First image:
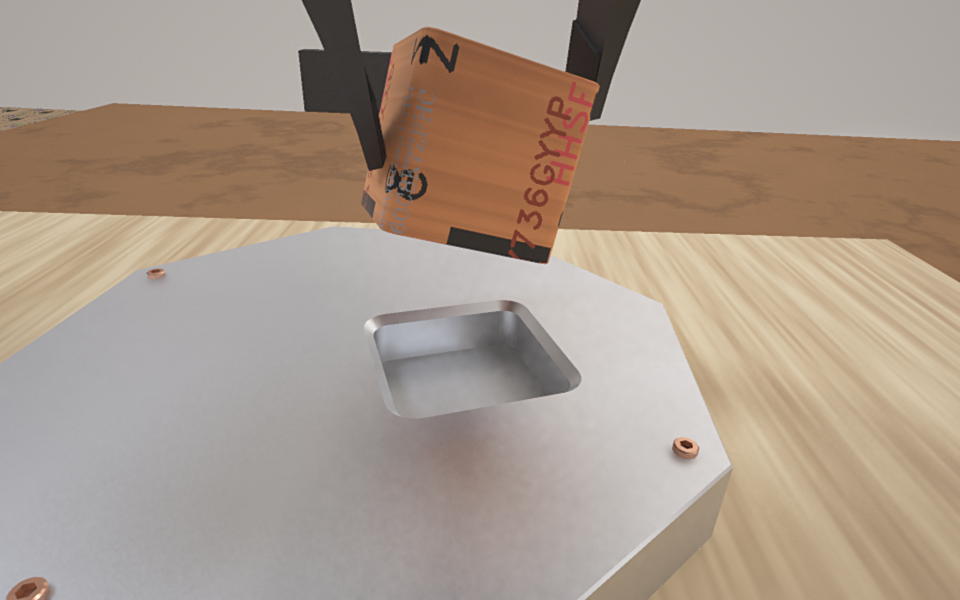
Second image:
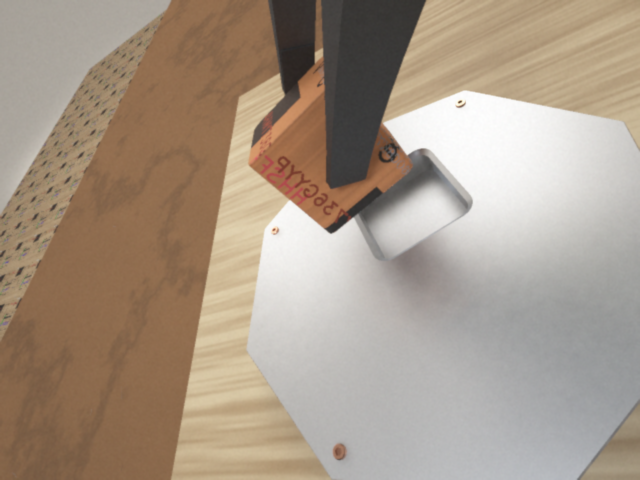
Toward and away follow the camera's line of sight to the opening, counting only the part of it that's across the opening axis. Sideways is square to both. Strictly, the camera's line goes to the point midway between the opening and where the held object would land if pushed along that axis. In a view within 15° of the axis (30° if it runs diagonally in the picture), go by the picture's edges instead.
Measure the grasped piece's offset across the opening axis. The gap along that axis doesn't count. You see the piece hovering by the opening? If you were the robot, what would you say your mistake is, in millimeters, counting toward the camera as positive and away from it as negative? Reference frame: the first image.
-7.3 mm
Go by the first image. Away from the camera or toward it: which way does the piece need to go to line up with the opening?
toward
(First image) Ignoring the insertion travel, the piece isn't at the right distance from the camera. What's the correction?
Bring it closer to the camera.
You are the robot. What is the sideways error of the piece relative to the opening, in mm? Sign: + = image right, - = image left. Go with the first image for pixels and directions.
-4.0 mm
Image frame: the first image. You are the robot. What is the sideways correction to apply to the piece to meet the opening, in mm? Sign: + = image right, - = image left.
+4.0 mm
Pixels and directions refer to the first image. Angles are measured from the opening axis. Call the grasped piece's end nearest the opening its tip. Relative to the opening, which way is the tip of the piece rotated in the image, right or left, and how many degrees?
Left, 13 degrees
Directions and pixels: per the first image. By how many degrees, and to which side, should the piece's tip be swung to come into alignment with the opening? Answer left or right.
13 degrees, right
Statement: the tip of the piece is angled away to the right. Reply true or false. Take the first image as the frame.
false
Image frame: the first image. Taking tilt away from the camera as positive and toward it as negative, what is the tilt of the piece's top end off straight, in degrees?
+13°
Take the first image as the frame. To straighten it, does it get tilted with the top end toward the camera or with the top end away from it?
Top toward
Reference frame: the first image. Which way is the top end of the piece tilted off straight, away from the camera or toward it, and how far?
Away from the camera, 13 degrees
